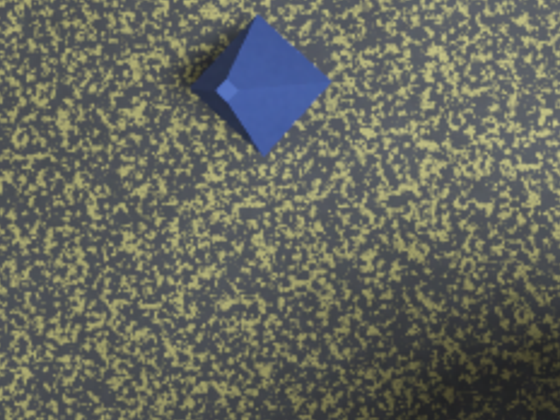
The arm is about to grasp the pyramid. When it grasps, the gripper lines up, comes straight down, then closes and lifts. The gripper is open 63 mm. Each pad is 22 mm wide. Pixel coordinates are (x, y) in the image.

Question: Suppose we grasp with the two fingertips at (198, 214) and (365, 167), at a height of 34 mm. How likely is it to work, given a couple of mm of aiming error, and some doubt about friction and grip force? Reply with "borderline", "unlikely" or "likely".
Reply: unlikely
